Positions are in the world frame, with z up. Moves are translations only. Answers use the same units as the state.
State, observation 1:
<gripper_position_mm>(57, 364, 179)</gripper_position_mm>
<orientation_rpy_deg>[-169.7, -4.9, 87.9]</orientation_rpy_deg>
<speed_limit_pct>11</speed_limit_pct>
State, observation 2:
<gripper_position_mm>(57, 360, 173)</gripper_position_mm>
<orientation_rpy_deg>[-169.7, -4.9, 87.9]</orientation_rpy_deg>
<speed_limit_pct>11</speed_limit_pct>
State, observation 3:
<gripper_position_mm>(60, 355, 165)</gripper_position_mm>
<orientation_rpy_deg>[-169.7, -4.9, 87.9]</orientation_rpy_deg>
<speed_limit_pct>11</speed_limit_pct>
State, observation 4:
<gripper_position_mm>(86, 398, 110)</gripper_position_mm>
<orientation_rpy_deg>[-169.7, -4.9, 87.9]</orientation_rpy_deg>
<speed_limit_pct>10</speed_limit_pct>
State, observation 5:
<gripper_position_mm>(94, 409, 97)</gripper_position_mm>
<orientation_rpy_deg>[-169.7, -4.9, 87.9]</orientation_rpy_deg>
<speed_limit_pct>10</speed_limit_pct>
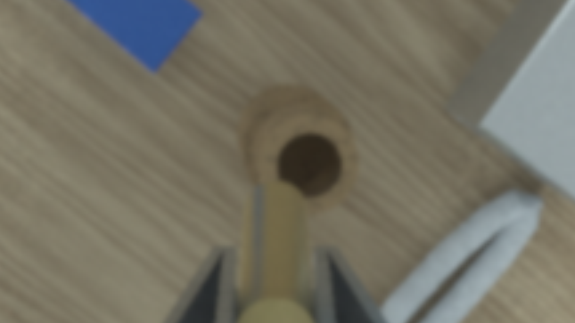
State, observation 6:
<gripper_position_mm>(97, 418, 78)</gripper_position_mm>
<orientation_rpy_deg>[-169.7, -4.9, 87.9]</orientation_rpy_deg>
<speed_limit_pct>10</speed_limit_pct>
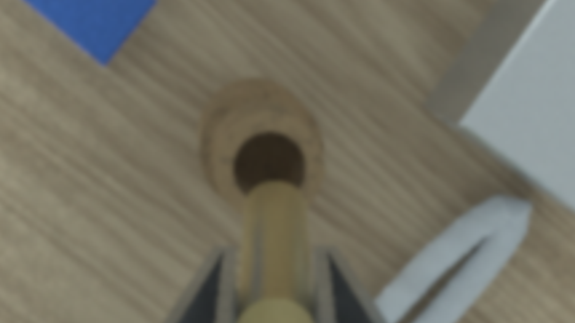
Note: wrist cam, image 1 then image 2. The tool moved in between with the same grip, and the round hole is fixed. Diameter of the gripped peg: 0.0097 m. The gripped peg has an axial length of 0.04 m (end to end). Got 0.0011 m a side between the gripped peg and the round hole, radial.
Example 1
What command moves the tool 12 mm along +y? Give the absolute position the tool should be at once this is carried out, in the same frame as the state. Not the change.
(97, 430, 78)

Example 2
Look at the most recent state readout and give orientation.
[-169.7, -4.9, 87.9]

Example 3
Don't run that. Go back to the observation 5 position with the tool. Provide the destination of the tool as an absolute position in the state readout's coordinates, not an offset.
(94, 409, 97)
